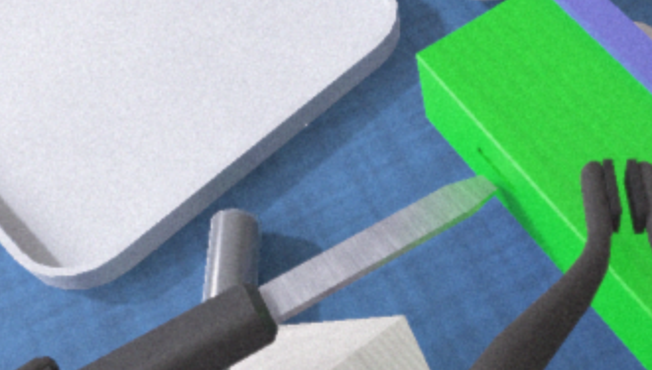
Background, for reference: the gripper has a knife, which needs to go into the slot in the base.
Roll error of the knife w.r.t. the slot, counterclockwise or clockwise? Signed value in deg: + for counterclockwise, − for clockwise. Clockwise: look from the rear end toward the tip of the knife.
31
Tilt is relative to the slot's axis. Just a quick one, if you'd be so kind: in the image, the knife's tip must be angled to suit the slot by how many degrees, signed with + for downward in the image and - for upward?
-5°
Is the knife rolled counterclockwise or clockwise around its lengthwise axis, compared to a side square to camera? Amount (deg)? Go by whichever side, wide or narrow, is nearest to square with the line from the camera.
33° clockwise
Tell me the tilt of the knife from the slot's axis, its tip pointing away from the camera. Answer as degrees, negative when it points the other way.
-2
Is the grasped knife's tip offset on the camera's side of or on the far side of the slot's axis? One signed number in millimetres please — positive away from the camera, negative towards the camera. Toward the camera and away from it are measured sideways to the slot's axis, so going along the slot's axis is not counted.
2.3
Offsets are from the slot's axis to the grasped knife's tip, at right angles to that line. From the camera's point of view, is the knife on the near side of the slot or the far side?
The far side.
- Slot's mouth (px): [497, 170]
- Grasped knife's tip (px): [490, 182]
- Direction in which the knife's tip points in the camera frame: [0.85, -0.47, 0.25]
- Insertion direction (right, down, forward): [0.80, -0.54, 0.28]
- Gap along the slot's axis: 2.2 mm
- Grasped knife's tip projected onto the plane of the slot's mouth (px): [498, 177]
